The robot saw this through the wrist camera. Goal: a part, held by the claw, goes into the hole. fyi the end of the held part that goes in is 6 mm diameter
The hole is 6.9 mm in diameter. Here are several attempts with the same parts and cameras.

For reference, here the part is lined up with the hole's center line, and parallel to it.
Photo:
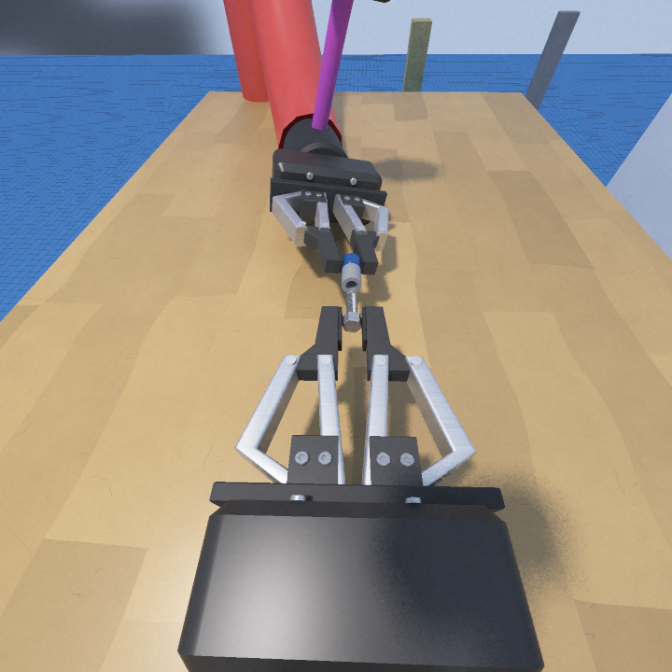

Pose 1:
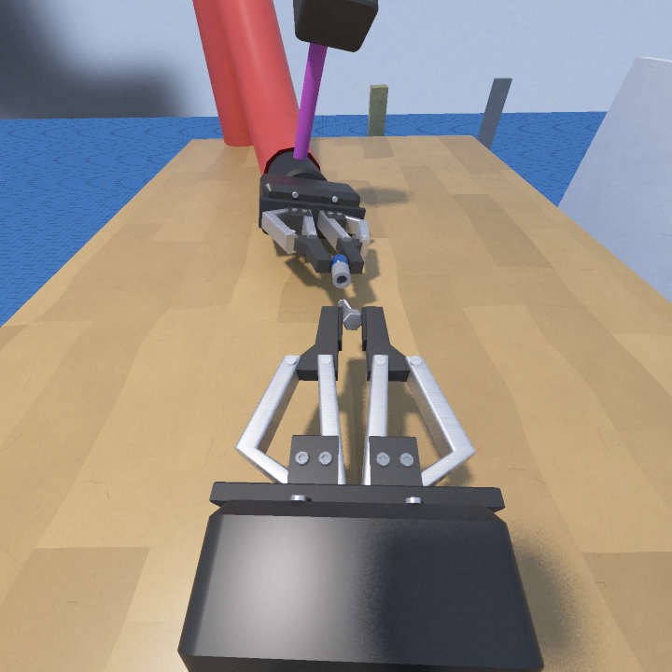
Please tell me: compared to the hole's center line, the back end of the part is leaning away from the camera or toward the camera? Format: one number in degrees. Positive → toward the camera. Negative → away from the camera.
11.0
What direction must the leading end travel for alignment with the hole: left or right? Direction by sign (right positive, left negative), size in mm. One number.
1.5

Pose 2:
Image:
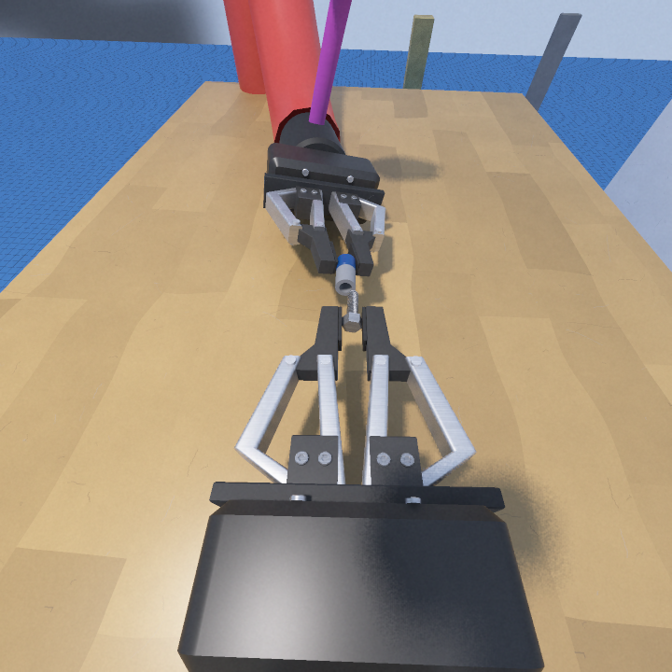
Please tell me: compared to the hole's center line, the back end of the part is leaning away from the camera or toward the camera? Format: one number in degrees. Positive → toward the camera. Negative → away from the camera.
-2.5
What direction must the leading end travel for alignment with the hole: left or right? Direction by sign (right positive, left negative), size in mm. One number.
-4.1

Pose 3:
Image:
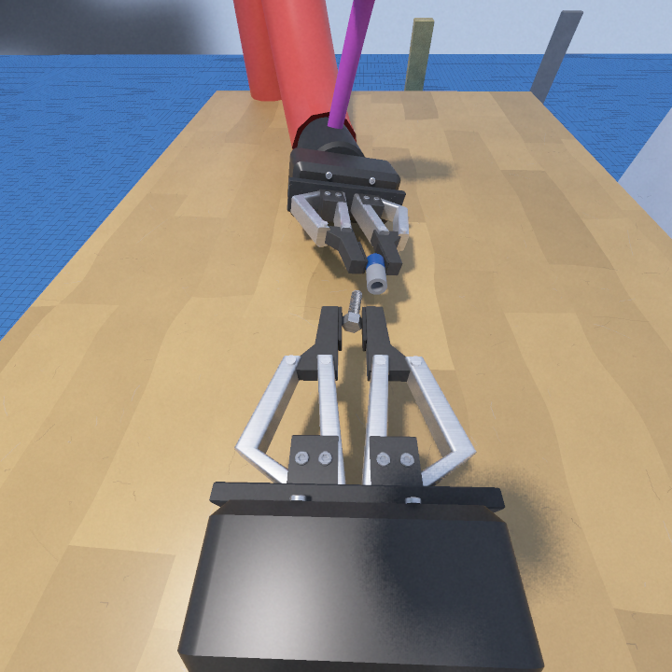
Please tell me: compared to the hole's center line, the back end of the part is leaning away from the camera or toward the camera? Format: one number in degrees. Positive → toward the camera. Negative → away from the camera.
-3.2
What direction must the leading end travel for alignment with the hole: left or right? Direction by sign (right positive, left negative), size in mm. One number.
11.3

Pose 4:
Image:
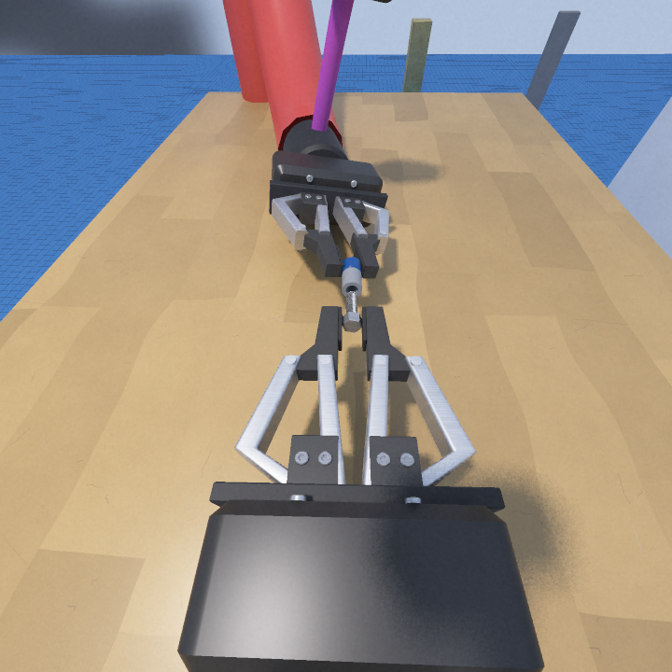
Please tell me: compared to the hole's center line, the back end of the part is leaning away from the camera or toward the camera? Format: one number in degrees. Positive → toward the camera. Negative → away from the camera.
-0.1
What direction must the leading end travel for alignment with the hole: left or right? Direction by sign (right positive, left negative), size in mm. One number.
0.2

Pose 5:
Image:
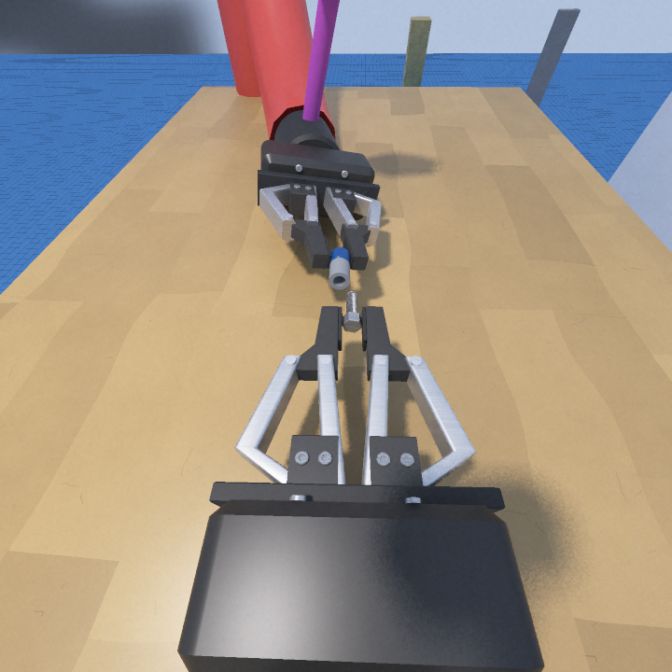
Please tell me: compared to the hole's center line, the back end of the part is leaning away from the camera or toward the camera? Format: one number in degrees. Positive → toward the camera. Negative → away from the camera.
0.0
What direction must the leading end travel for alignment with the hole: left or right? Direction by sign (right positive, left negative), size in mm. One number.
-6.8

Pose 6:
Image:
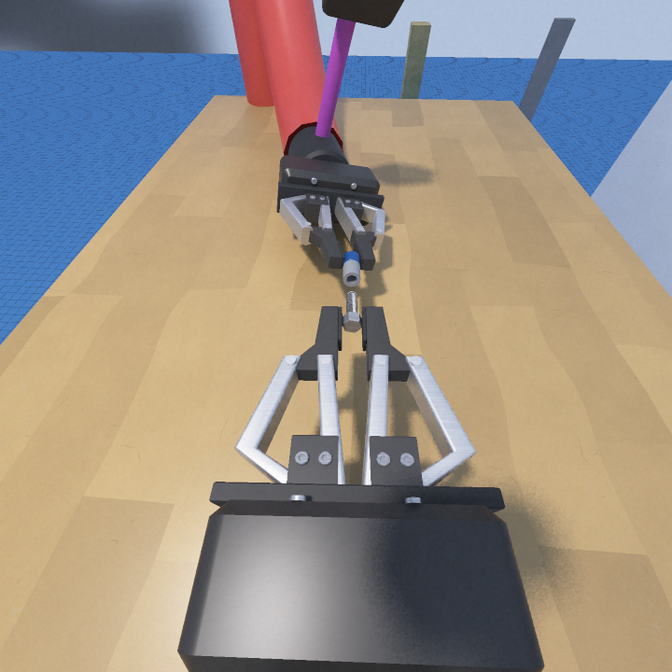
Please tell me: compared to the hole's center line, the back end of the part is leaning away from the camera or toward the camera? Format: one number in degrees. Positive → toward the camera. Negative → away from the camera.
0.0
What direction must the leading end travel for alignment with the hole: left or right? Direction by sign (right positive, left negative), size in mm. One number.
0.2

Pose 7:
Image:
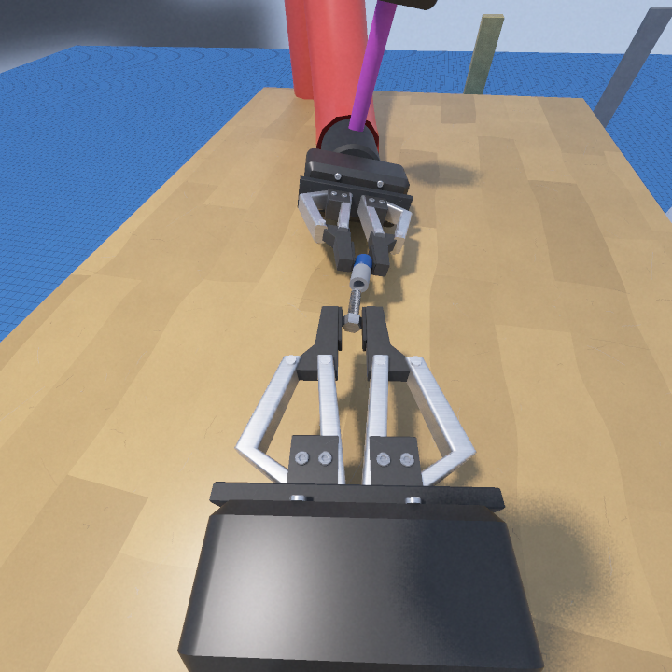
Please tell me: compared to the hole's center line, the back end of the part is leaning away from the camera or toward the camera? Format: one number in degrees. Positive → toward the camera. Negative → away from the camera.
-7.0
